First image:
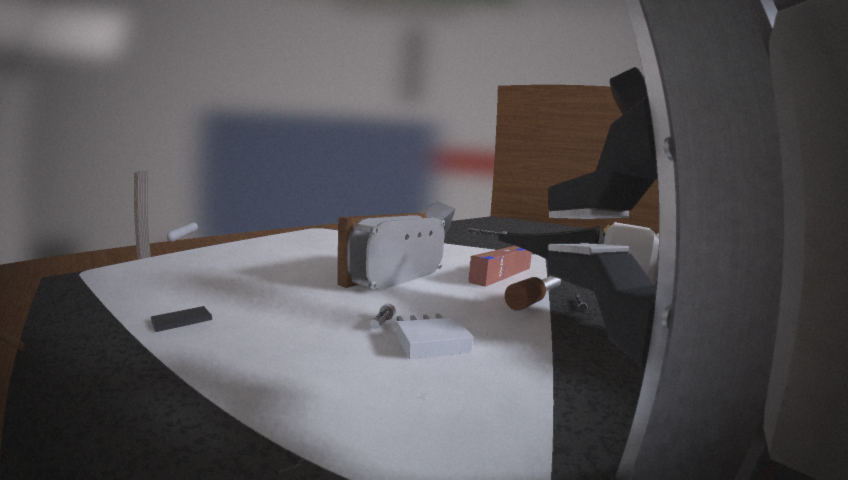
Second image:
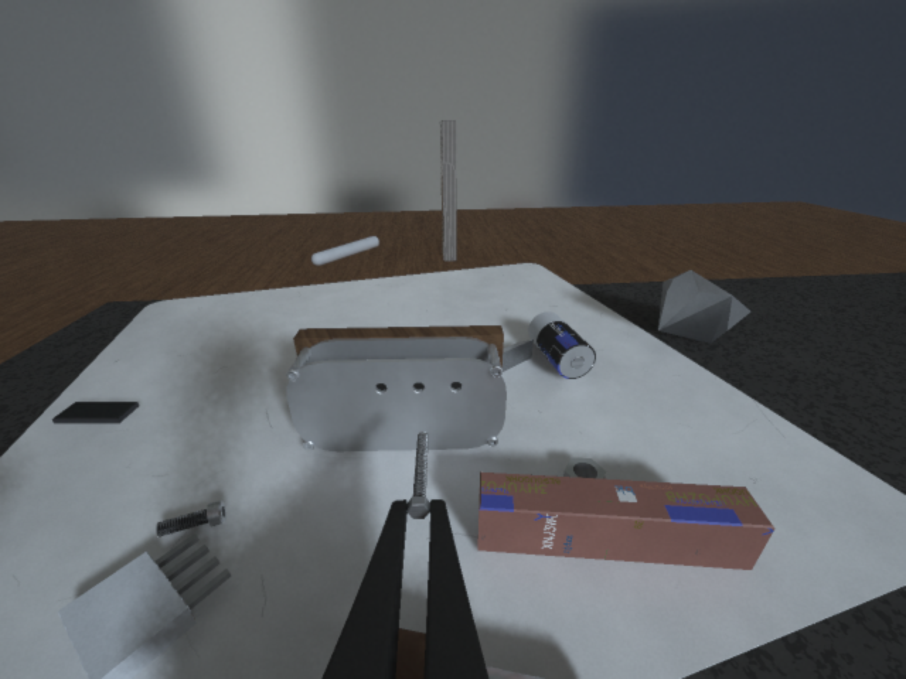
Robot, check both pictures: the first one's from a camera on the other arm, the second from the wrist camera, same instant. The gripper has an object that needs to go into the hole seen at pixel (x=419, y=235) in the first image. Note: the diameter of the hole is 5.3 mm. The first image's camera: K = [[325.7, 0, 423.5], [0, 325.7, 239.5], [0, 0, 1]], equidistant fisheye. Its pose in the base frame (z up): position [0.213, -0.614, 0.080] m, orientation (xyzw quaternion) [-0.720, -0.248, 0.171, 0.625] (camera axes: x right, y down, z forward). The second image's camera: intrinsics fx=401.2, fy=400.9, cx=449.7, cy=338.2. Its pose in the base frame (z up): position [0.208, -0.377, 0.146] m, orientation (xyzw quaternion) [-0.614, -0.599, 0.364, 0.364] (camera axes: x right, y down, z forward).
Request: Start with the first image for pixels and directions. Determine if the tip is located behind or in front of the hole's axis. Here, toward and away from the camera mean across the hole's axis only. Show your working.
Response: The first image: tip at (468, 230), hole at (419, 235)
The second image: tip at (423, 435), hole at (418, 387)
Let g be the gap along the axis, d the offset away from the first image's camera, and s the offset downward in the first image
s ≈ -10.2 mm
In the first image it looks 36.8 mm out along the axis: 0.82 g + 0.57 d + 0.01 s = 36.8
In the second image it looks 3.1 mm across the axis (right is positive): 1.0 d - 0.04 s = 3.1
Solving: g = 43.1 mm, d = 2.7 mm
Answer: Behind
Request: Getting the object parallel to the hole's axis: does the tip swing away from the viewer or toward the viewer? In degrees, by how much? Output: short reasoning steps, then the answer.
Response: If it were straight, the object would be seen about 64° from end-on
It's seen about 64° from end-on
Its tail end leans 64 - 64 = 0°
Answer: 0 degrees
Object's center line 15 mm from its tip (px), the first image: (485, 232)
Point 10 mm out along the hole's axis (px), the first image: (429, 237)
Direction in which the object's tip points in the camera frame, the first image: [-0.82, -0.14, 0.56]
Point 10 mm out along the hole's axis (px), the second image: (417, 400)
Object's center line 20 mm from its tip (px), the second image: (420, 479)
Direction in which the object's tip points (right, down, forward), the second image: [-0.02, -0.47, 0.88]
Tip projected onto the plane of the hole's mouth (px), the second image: (427, 369)
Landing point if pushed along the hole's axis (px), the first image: (423, 223)
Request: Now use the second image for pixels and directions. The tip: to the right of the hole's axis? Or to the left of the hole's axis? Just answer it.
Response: Right
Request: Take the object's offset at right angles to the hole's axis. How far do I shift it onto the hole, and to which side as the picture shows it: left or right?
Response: 3.2 mm to the left
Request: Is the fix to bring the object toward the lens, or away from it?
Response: Away from the lens, 10.1 mm.
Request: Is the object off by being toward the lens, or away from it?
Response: Toward the lens, 10.1 mm.
